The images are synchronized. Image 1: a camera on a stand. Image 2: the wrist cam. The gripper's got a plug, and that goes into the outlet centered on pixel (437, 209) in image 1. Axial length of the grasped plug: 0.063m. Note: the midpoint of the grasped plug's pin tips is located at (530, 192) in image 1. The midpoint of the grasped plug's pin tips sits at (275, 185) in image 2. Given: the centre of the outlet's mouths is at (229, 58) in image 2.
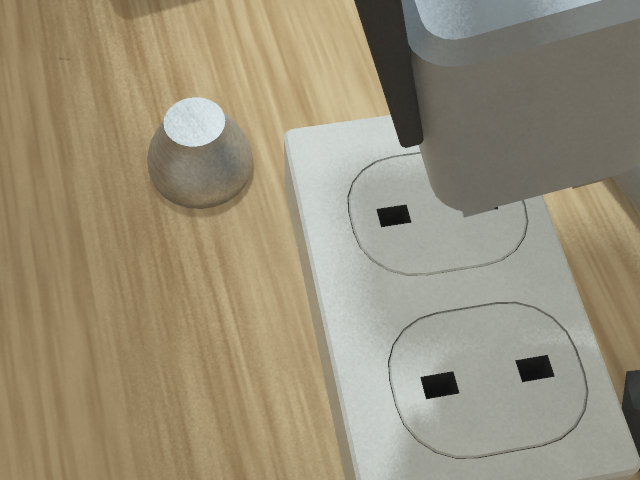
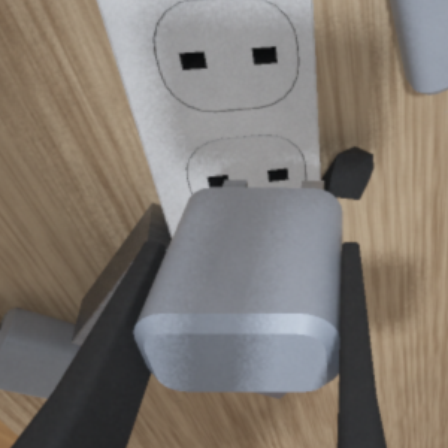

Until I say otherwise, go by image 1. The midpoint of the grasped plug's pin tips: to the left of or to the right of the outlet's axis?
right

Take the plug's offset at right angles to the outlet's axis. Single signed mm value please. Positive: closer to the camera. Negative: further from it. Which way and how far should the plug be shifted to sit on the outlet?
-15

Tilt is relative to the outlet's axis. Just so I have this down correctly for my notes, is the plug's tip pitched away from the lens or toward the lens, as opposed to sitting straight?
Away

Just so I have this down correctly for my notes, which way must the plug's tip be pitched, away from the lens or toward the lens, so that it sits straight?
Toward

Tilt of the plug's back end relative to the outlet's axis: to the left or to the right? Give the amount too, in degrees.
11° left

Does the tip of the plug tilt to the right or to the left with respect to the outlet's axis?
right
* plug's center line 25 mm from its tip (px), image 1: (530, 119)
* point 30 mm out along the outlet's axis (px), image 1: (455, 135)
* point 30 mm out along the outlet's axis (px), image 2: (233, 100)
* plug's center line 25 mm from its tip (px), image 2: (264, 240)
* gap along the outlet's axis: 0.039 m
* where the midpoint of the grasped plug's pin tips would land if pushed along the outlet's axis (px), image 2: (263, 121)
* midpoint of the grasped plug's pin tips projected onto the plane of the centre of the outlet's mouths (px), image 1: (494, 283)

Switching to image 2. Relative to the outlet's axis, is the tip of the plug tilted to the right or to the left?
right

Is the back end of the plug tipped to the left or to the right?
left
